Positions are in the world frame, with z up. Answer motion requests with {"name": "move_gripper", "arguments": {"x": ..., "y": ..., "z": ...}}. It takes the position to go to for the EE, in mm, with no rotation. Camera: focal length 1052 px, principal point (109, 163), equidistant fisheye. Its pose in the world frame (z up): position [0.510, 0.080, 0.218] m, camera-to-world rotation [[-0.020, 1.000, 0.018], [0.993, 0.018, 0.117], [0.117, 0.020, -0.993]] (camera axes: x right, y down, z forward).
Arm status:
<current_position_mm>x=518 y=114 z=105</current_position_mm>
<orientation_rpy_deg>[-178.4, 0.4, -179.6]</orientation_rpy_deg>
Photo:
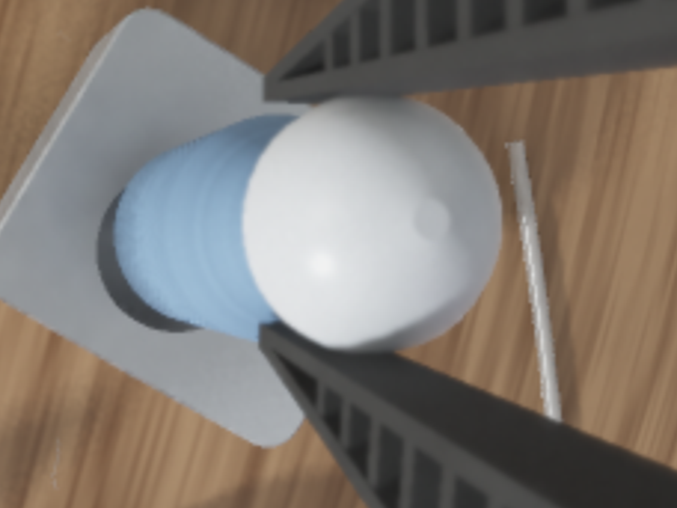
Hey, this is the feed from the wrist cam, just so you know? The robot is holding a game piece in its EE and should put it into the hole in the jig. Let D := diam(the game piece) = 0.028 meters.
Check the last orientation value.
[-178.4, 0.4, -179.6]
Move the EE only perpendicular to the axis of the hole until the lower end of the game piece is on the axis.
{"name": "move_gripper", "arguments": {"x": 522, "y": 113, "z": 105}}
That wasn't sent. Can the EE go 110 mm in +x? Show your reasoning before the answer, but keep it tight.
Now at x=518 y=114 z=105
Move by x=110 y=0 z=0
x: 518 + 110 = 628
y: 114 + 0 = 114
z: 105 + 0 = 105
Final answer: {"name": "move_gripper", "arguments": {"x": 628, "y": 114, "z": 105}}
